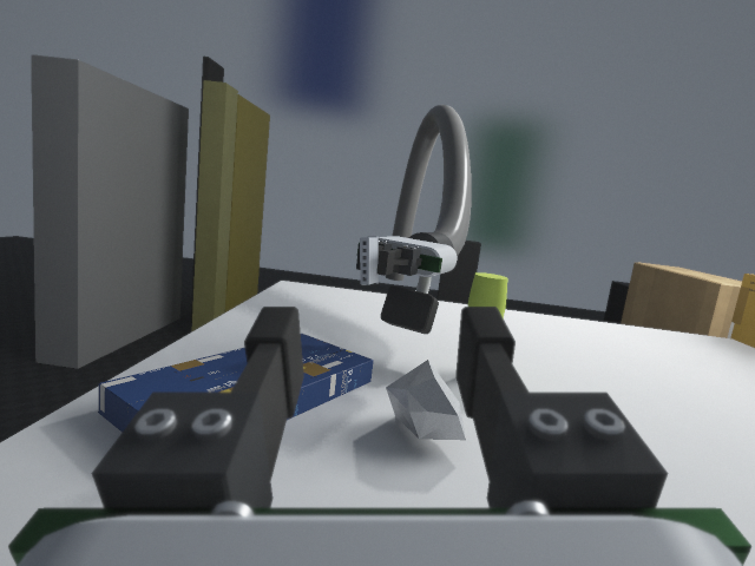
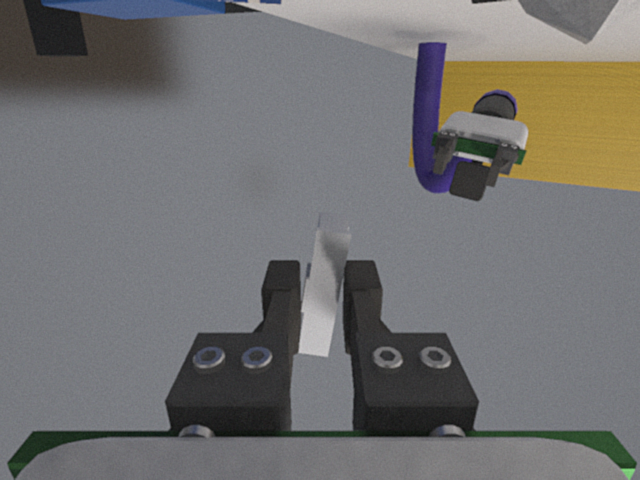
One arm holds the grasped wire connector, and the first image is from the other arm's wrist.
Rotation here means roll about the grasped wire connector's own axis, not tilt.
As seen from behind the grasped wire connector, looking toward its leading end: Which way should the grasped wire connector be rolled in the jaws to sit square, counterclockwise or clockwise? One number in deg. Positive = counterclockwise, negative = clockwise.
8

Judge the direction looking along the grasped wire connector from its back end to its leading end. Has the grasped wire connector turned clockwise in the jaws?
yes

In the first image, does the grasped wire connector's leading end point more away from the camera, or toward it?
toward

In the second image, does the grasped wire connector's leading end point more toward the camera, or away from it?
away

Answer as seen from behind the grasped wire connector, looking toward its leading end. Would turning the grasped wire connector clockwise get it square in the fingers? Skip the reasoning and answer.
no
